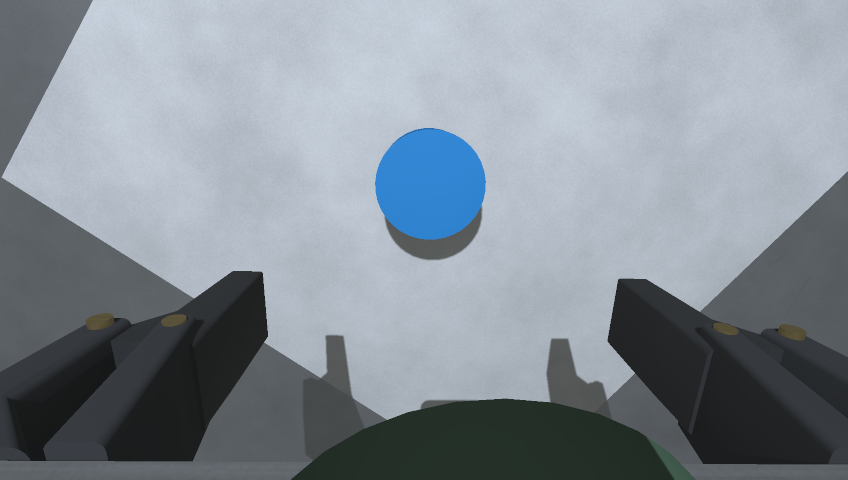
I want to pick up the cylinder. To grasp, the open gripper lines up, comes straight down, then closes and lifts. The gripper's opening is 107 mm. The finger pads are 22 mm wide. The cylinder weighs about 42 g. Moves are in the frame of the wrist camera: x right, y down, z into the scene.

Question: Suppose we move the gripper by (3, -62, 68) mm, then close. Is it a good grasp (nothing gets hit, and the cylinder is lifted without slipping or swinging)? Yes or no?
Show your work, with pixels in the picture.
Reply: Open fingertips: (327, 151) and (553, 157)
Their height above the table: 8 mm
Way in: clear.
The fingers overlap it by 17 mm from their tips.
Width at the pads: 48 mm
Once gripped, the pads press on it about 10° from head-on.
Weight: about 42 g
Center of mass: (429, 182), 13 mm horizontally from the middle of where it's gripped
The pads can hold that.
Answer: Yes
